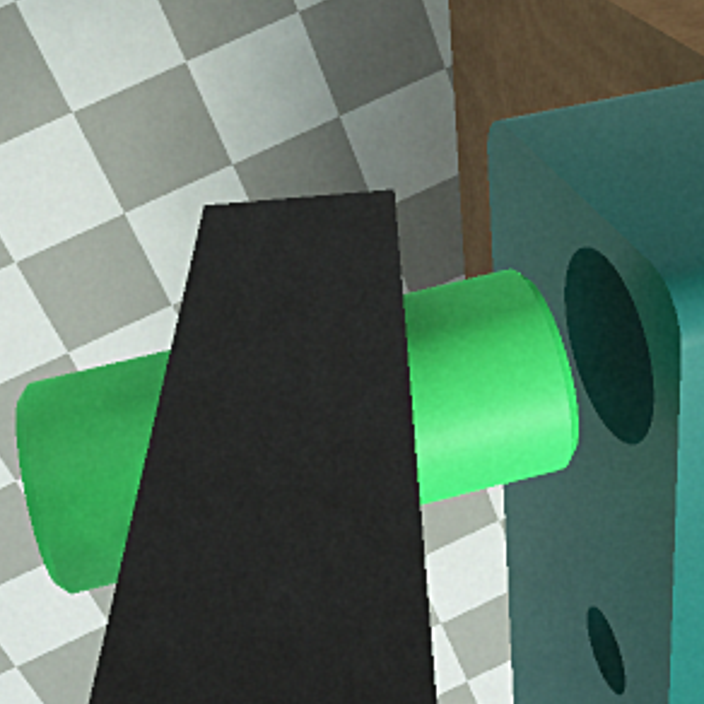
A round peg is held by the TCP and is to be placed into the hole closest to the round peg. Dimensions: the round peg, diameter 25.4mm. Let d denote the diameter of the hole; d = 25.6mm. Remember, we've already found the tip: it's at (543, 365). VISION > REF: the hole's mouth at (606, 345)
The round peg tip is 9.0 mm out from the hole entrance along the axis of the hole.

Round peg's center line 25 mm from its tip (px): (350, 413)
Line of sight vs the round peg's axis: 76°
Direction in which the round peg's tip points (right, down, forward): [0.97, -0.22, 0.11]
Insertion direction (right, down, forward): [0.96, -0.20, 0.17]
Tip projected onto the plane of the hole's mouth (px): (610, 349)
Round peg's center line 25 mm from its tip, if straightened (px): (351, 410)
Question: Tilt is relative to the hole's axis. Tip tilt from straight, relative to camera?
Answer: 4° toward the camera.
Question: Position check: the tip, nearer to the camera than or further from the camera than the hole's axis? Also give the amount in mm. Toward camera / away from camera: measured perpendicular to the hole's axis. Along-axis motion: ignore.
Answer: 1.1 mm nearer
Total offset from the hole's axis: 1.3 mm
